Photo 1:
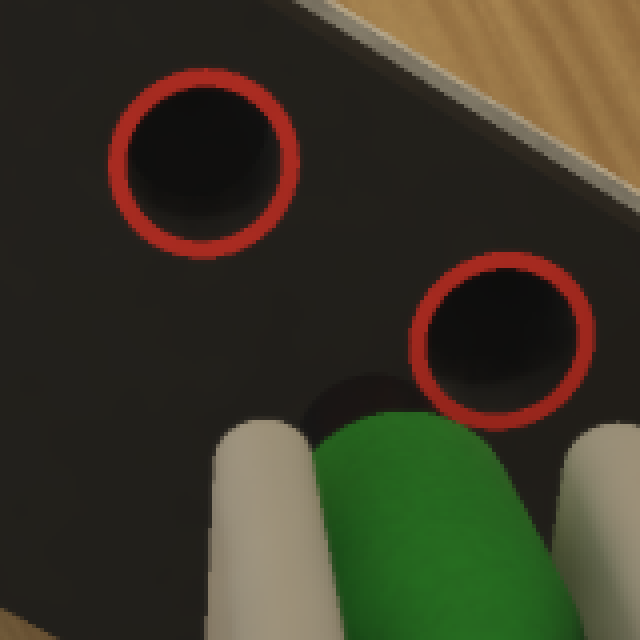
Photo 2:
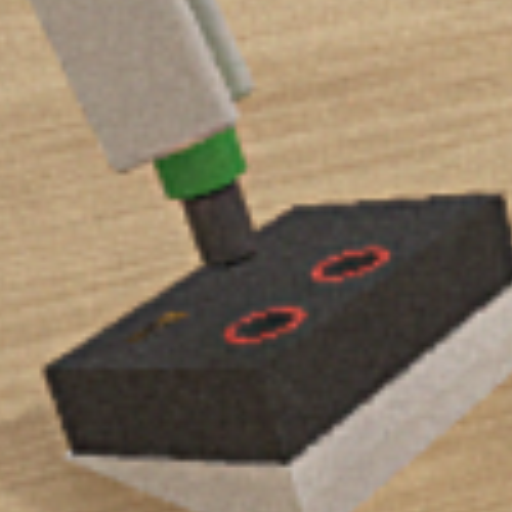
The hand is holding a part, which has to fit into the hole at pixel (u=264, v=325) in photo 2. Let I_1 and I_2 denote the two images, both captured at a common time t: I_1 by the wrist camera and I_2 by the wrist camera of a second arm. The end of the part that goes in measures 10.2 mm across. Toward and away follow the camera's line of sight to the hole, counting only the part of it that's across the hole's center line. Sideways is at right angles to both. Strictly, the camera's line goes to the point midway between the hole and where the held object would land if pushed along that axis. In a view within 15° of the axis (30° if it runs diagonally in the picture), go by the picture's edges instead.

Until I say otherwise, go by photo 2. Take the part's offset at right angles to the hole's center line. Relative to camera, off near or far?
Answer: Far
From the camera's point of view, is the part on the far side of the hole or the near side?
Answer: The far side
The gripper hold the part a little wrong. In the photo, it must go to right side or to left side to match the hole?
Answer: Right side
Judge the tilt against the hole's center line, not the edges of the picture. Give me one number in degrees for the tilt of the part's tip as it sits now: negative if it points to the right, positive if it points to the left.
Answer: -2°
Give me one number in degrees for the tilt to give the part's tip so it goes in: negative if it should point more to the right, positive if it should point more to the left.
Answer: +2°
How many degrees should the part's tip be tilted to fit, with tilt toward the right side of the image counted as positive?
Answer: -2°
